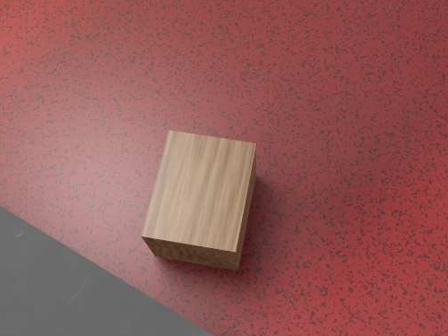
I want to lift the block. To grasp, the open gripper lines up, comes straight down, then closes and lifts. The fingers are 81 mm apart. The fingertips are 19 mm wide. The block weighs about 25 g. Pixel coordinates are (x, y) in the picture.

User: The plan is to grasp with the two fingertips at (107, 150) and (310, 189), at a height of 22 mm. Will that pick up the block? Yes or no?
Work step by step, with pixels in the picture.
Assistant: Way in: clear.
The fingers overlap it by 6 mm from their tips.
Width at the pads: 34 mm
Once gripped, the pads press on it head-on.
Weight: about 25 g
Center of mass: (204, 201), 11 mm horizontally from the middle of where it's gripped
The pads can hold that.
Answer: Yes
